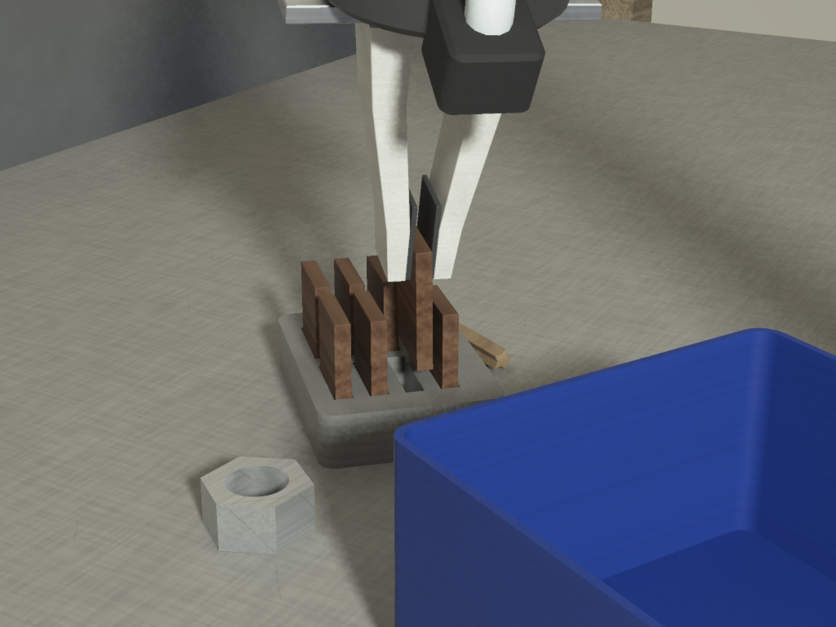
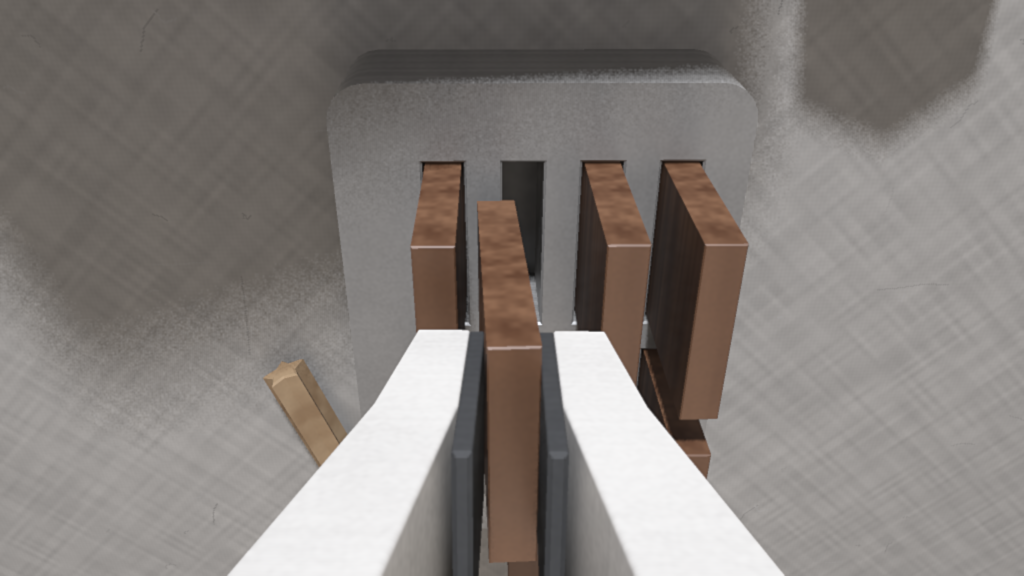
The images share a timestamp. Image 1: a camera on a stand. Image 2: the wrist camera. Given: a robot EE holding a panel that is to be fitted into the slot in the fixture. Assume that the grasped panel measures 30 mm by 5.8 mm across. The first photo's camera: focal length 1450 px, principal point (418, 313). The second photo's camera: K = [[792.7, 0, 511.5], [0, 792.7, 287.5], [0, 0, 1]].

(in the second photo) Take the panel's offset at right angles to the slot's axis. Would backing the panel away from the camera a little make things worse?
Yes
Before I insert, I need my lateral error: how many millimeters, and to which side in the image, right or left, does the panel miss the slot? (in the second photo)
4.7 mm, left
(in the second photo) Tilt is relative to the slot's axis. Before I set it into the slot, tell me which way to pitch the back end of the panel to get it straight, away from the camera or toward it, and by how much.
Away from the camera by 5°
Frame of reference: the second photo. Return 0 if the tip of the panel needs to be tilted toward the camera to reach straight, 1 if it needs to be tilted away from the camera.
0
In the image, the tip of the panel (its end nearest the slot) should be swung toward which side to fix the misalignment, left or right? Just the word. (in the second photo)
right
